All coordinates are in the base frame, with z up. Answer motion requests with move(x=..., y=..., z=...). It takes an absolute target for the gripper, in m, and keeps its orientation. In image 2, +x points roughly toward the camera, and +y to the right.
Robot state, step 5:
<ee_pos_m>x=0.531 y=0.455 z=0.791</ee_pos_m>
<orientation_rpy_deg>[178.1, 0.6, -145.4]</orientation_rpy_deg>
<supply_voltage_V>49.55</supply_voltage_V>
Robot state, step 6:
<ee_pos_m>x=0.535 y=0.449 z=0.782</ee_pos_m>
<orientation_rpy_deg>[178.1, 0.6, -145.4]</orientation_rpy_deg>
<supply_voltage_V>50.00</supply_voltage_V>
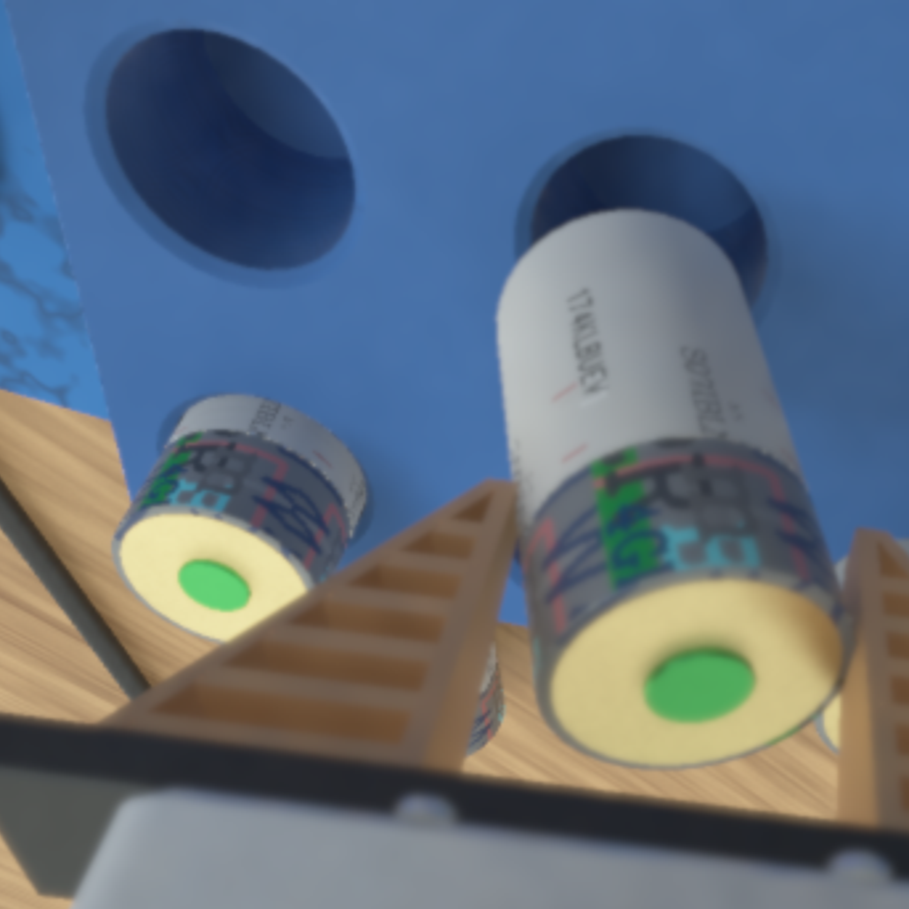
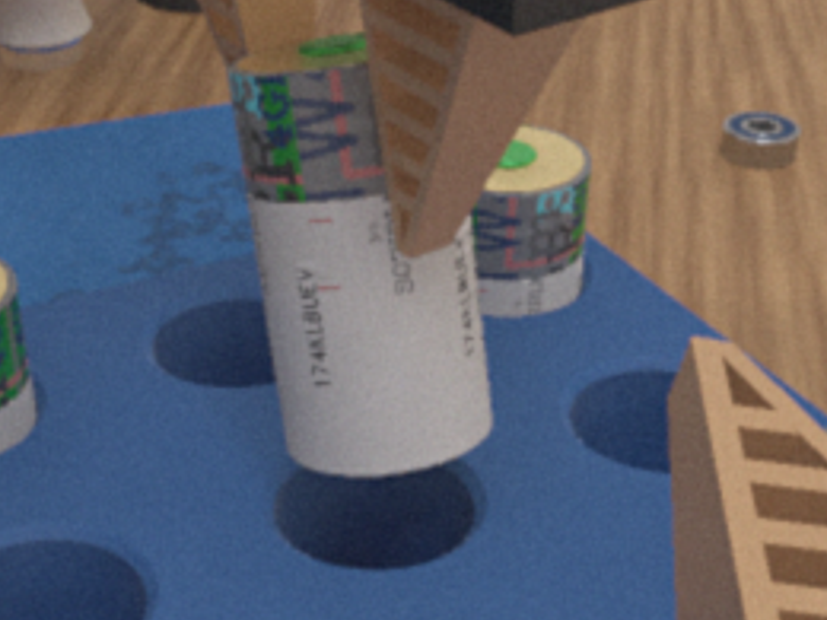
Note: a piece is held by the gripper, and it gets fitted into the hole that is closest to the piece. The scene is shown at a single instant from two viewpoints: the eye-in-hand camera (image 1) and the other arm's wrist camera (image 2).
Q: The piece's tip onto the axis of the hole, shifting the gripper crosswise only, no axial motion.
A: move(x=0.535, y=0.447, z=0.782)

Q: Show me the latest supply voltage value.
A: 50.00 V
